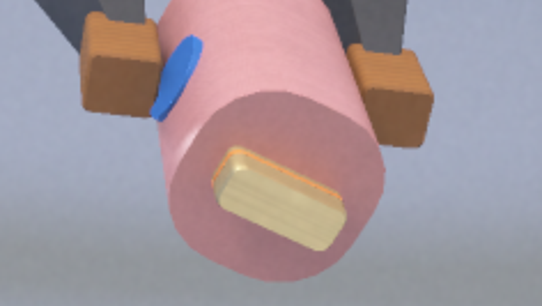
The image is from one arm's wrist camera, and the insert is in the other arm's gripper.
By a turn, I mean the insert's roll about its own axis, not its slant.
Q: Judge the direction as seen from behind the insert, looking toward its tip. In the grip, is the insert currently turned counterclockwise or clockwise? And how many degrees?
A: Counterclockwise, 20 deg
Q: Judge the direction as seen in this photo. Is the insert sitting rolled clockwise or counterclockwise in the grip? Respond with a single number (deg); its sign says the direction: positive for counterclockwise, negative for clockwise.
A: -20
